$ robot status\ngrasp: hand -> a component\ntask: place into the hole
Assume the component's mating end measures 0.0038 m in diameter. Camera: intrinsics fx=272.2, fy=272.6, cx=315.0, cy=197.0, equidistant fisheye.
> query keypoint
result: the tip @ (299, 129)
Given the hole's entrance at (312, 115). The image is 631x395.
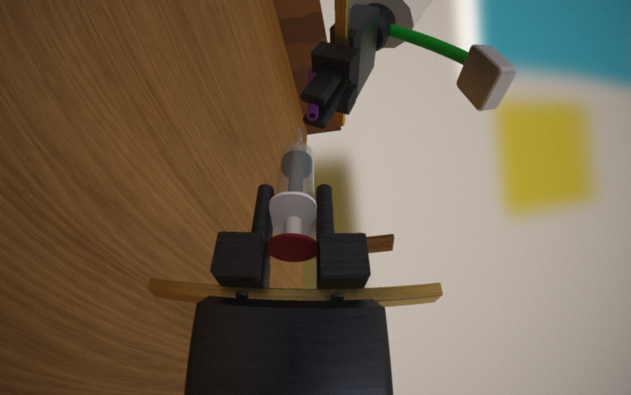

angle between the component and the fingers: 0 deg
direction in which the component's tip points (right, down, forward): [-0.01, -0.76, 0.65]
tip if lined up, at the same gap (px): (312, 117)
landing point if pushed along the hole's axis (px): (299, 127)
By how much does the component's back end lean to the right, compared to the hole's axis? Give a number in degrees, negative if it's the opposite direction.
+2
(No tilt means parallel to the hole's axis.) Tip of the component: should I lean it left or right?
Right.
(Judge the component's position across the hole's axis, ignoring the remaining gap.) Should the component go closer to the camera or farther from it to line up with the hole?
Closer
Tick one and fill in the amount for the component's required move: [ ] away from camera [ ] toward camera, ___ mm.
Toward camera, 9.7 mm
